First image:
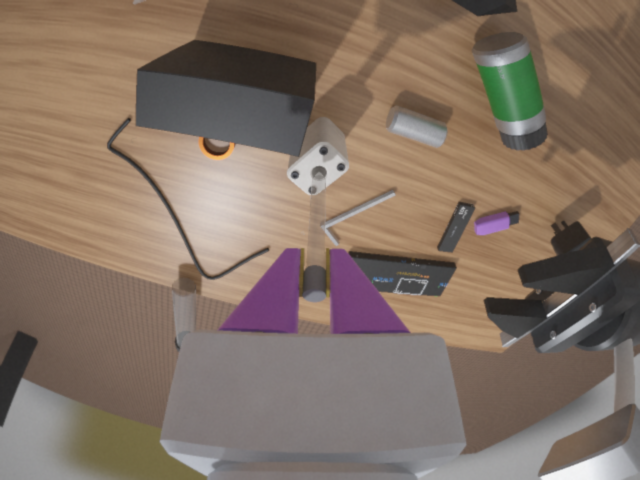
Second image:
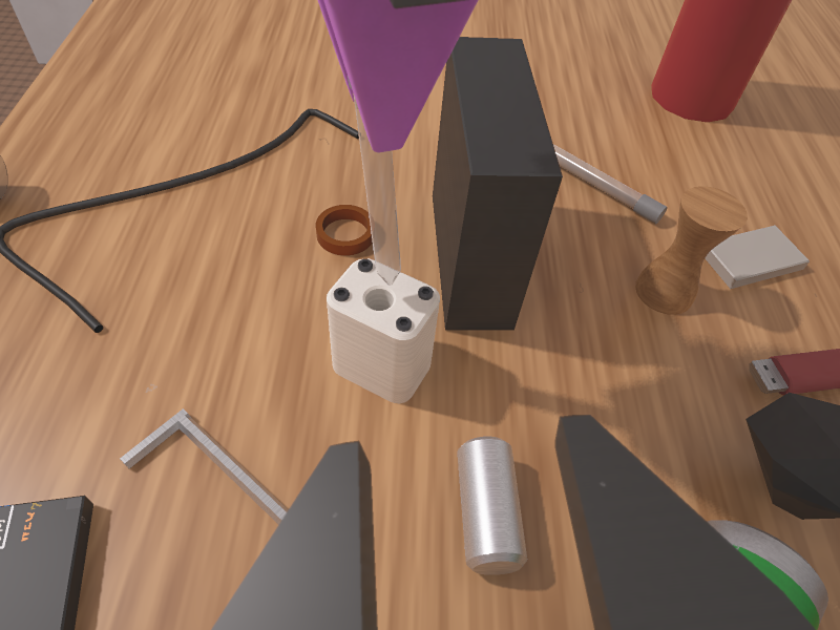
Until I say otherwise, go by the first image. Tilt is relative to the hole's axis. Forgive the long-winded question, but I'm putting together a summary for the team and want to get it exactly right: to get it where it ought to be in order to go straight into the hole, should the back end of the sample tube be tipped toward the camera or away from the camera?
Toward
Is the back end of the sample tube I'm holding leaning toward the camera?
No.
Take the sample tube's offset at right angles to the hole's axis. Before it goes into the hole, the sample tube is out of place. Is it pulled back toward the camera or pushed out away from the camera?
Pulled back
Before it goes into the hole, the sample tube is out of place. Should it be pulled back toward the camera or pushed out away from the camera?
Pushed out
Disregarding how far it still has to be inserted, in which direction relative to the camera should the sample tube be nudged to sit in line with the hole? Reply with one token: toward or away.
away
